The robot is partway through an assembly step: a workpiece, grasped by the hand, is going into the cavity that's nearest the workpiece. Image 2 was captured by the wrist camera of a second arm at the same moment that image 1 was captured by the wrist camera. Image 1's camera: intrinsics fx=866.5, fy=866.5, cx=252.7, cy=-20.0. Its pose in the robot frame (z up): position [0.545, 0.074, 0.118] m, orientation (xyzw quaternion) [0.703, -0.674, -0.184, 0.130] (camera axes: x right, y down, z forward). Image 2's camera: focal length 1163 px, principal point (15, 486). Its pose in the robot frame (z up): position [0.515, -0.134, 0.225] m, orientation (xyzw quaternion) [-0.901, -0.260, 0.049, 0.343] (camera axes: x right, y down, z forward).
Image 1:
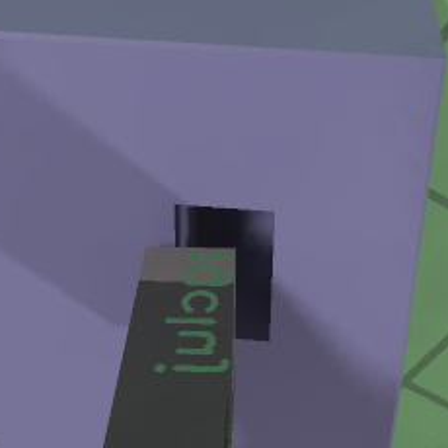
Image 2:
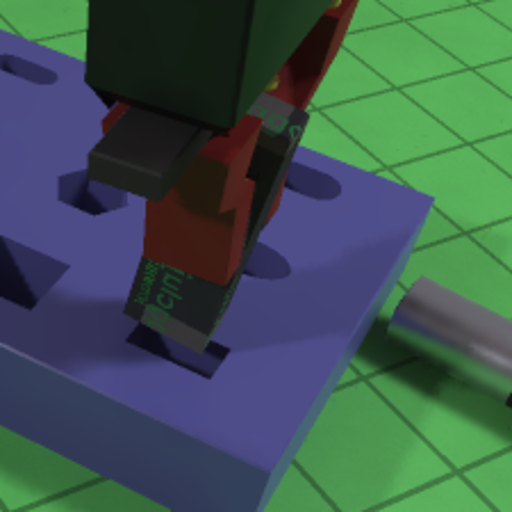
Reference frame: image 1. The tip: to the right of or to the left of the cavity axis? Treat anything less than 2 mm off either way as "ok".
Left
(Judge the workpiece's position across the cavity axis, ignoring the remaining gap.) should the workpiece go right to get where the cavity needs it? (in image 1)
yes
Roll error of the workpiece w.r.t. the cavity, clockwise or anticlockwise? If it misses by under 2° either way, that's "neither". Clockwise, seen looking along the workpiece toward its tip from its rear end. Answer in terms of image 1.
neither
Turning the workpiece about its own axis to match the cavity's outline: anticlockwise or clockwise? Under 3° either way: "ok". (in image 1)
ok
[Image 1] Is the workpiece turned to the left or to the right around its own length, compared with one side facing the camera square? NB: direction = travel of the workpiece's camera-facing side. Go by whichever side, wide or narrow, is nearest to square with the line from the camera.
Left
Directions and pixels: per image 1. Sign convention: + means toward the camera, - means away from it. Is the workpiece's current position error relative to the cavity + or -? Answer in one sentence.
The error is -.
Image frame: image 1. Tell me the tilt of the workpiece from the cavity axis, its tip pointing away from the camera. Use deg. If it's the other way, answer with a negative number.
6.3
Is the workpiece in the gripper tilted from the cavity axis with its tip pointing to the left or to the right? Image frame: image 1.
Left
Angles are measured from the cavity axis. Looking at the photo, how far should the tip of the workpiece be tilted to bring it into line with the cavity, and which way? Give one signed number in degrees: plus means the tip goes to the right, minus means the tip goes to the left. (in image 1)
2.8°
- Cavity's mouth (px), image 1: (223, 275)
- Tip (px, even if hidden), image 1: (192, 311)
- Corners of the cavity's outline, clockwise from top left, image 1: (174, 204), (275, 211), (269, 341), (176, 333)
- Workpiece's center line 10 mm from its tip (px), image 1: (185, 366)
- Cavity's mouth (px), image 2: (178, 345)
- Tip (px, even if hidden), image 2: (170, 321)
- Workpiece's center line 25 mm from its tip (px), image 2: (197, 250)
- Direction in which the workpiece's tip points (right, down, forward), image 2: [-0.15, 0.56, 0.82]
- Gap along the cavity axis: 2.6 mm
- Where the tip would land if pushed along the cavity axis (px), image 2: (168, 329)
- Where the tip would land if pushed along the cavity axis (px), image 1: (194, 297)
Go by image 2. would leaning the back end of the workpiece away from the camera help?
yes
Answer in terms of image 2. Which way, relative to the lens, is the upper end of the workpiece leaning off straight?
Toward the lens
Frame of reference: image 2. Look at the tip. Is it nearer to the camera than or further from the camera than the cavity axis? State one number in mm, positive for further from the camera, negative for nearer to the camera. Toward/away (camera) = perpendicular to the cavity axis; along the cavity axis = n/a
5.1
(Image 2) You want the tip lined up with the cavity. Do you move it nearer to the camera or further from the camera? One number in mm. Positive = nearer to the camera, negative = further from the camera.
5.1
